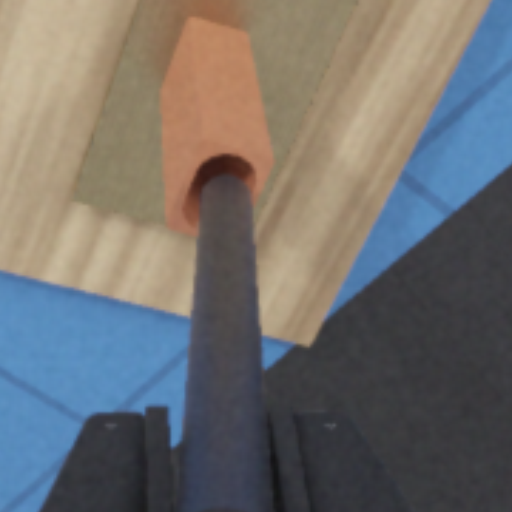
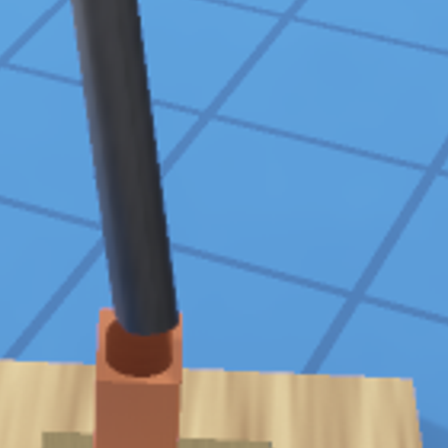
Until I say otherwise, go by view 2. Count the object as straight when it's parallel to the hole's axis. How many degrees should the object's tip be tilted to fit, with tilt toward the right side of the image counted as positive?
-10°

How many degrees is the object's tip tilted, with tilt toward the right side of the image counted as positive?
10°

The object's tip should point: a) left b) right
a

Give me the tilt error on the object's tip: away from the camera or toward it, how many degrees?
Toward the camera, 14°

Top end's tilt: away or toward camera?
away

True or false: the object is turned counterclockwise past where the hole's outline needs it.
True

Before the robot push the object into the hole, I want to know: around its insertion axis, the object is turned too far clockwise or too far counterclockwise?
Too far counterclockwise

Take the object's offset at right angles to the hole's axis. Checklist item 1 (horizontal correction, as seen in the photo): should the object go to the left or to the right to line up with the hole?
Left
